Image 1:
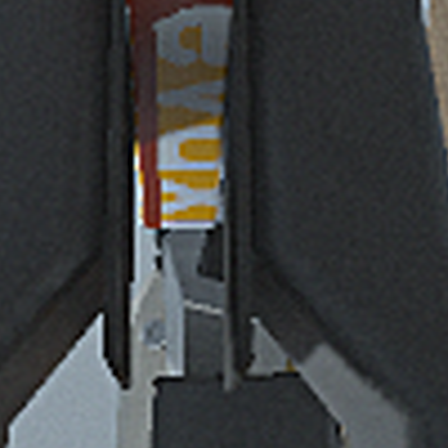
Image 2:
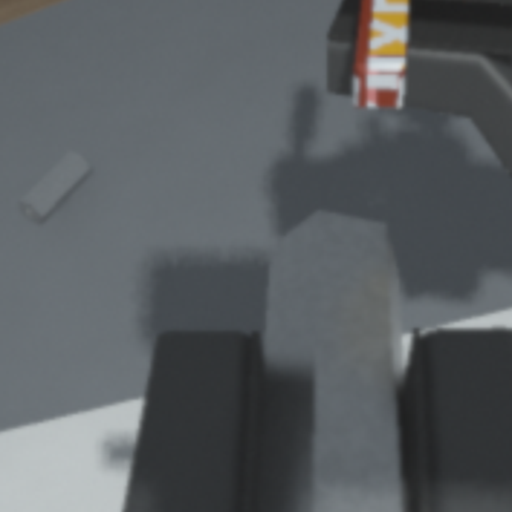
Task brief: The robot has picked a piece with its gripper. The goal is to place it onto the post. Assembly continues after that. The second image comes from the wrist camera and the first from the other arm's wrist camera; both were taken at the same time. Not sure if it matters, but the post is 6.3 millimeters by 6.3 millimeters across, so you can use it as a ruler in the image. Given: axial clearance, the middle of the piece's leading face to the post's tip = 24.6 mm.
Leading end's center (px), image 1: (233, 254)
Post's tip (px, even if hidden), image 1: (178, 196)
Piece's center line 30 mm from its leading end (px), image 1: (224, 352)
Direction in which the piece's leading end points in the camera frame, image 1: [-0.06, -0.58, -0.81]
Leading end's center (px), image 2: (335, 257)
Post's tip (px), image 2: (378, 90)
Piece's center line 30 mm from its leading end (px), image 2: (335, 479)
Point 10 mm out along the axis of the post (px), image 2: (374, 138)
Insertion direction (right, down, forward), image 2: [0.13, -0.83, 0.54]
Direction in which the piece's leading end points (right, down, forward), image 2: [0.05, -0.83, 0.55]
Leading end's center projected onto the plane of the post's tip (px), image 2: (349, 128)
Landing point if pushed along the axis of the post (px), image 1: (245, 159)
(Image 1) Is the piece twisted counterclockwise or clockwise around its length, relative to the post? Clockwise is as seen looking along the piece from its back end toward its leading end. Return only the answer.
Counterclockwise
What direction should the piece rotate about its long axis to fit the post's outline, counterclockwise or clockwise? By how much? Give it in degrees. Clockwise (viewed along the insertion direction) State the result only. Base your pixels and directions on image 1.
Clockwise, 14°
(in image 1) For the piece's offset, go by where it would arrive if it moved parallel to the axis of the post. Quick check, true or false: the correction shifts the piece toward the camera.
True
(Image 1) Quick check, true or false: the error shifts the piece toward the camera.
False
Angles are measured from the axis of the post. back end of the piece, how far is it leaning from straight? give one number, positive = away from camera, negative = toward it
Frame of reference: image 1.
-5°
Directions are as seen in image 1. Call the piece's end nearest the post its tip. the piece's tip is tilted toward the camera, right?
no
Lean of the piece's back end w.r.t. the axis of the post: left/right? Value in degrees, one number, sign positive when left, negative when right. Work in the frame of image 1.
-1
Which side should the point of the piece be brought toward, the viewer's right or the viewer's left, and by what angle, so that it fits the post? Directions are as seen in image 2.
The viewer's right, 5°
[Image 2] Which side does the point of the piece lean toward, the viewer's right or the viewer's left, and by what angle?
The viewer's left, 5°
